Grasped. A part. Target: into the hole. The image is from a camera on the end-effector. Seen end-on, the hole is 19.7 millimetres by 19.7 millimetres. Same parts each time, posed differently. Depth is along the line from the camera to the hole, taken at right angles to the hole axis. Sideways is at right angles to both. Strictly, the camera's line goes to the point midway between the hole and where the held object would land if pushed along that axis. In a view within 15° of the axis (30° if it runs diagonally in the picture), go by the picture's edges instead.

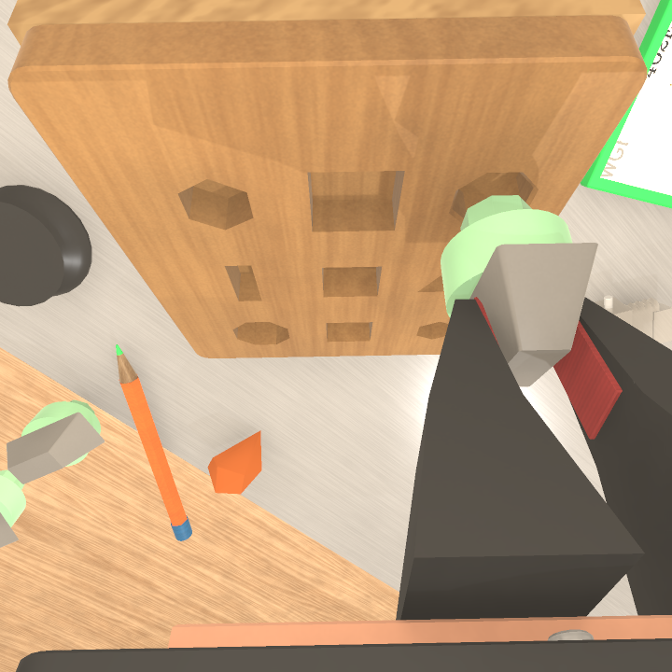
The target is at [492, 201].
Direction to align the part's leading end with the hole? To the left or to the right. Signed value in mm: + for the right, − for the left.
0.0

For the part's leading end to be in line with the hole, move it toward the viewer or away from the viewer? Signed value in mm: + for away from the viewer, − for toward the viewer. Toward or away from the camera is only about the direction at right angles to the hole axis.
0.0

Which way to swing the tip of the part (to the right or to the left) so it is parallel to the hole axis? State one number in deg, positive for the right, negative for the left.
0
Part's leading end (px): [495, 216]

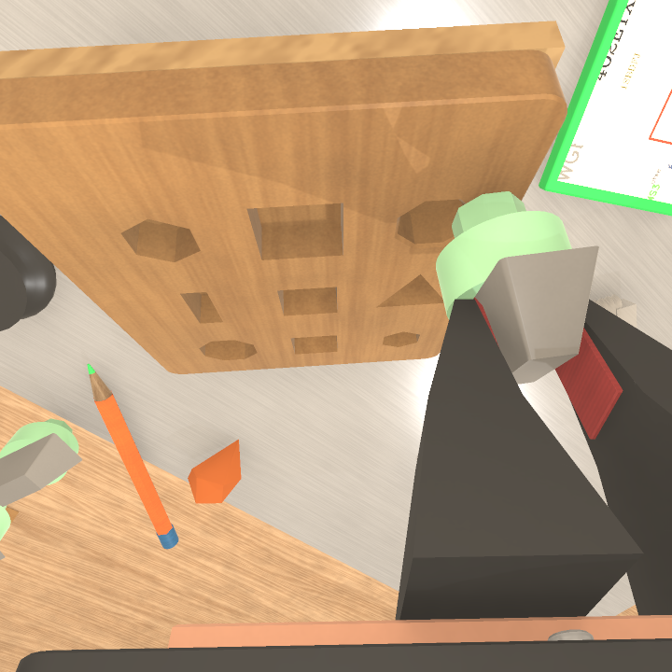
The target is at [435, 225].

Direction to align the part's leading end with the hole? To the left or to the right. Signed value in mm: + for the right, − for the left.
-13.4

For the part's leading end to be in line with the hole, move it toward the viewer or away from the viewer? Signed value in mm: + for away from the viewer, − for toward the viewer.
1.8

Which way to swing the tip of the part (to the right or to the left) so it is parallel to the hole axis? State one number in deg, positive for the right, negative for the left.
3
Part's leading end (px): [485, 212]

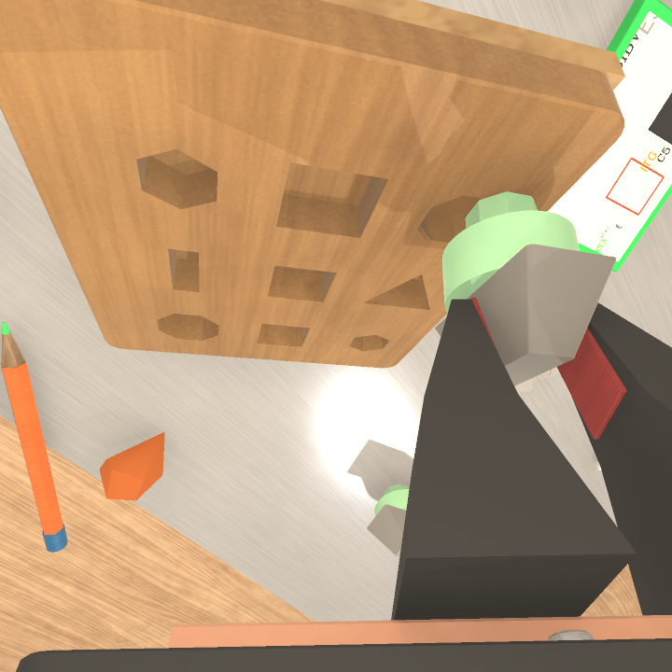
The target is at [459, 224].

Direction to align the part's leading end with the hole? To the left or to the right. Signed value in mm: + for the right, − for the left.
-11.0

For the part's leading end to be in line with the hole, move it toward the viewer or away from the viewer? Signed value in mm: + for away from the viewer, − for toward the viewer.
2.8

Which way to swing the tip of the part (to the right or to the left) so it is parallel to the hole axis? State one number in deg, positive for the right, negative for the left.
-4
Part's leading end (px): [501, 212]
